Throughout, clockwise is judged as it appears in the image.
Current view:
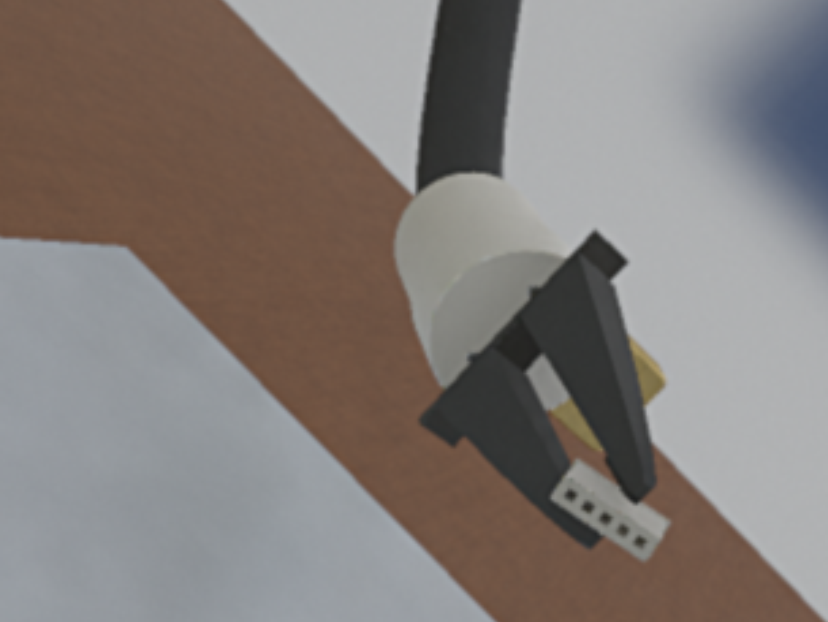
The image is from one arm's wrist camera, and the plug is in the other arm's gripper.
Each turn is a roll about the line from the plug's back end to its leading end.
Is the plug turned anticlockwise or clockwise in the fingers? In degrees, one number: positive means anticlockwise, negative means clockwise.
+11
